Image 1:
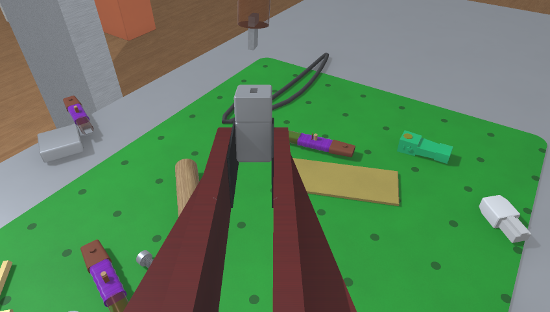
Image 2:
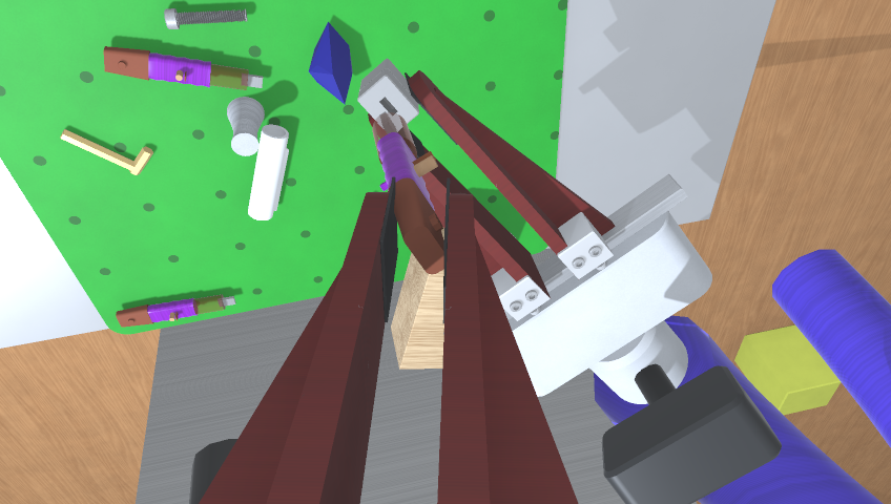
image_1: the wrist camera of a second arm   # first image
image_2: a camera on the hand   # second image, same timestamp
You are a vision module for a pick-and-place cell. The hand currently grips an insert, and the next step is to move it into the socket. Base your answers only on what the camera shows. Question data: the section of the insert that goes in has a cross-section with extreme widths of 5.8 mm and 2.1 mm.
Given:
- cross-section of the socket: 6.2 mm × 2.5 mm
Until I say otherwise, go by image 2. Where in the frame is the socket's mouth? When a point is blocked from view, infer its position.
[388, 106]
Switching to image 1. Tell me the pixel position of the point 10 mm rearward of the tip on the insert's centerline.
[253, 16]
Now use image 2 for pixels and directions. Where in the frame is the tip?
[387, 120]
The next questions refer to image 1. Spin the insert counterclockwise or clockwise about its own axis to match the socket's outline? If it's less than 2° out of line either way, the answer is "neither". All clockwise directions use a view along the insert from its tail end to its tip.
counterclockwise
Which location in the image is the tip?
[252, 47]
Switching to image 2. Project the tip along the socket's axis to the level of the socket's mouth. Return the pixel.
[388, 106]
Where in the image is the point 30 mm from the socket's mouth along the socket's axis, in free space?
[386, 138]
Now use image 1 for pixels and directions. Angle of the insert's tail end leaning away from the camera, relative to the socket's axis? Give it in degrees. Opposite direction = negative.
-7
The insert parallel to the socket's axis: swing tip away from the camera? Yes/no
no
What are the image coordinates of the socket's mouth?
[253, 90]
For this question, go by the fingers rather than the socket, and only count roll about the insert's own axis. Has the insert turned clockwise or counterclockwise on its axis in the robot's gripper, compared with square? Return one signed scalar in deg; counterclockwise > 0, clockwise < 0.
30
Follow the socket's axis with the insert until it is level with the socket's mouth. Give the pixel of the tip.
[253, 90]
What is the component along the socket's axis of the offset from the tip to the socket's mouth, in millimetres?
14 mm
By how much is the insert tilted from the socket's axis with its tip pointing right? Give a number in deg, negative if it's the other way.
-3
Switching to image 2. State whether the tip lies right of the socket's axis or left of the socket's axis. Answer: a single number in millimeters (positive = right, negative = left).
0
